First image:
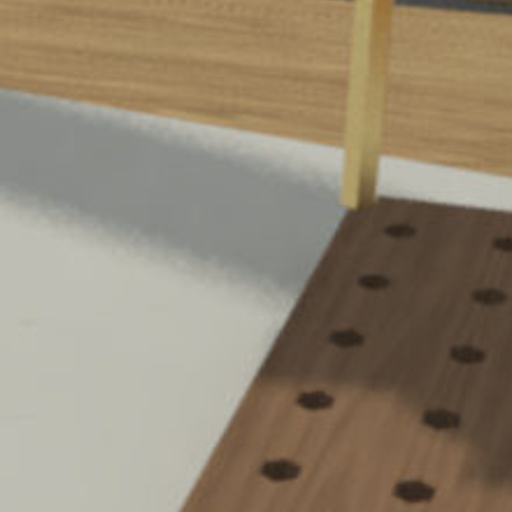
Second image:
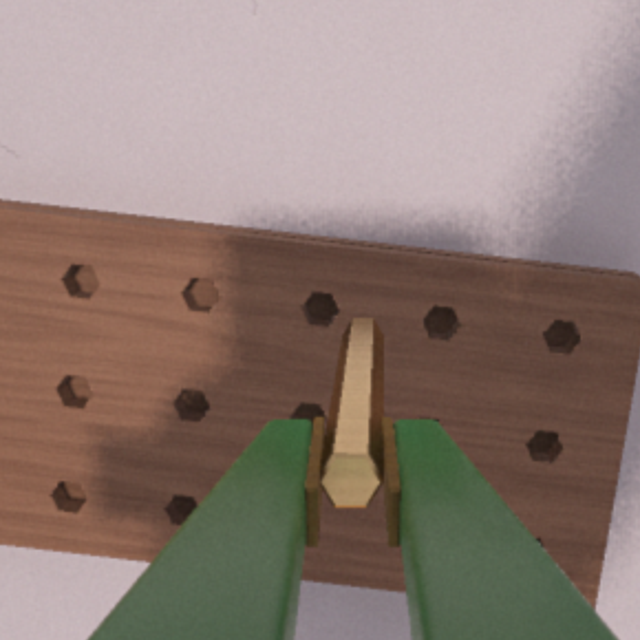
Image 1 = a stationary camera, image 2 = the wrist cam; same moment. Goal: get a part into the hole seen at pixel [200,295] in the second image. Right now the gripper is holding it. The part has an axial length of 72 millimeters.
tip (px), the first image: [358, 203]
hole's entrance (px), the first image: [315, 399]
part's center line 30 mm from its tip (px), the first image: [370, 54]
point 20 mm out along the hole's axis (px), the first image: [319, 307]
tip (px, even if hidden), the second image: [363, 334]
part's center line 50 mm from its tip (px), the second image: [355, 421]
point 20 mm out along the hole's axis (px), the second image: [180, 313]
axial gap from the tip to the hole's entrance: 25.0 mm
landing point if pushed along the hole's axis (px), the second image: [365, 309]
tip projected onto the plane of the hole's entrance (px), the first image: [351, 315]
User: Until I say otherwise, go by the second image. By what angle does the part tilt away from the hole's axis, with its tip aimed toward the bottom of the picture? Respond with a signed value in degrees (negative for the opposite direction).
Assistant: -1
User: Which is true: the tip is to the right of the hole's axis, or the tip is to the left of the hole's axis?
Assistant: right
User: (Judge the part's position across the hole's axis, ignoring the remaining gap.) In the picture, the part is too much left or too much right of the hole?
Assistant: Too much right
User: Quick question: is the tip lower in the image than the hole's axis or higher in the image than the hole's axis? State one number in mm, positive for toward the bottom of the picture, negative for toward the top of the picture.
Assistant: 2.9
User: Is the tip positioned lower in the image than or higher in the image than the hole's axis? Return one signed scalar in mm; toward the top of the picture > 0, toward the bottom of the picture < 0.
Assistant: -2.9
